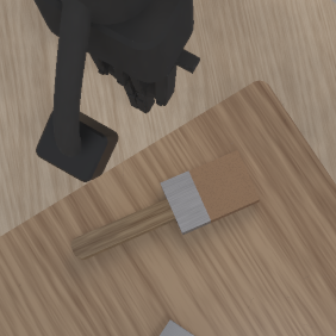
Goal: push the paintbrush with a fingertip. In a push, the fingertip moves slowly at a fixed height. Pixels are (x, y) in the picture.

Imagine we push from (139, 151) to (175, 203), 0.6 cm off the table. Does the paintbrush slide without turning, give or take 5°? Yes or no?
Yes
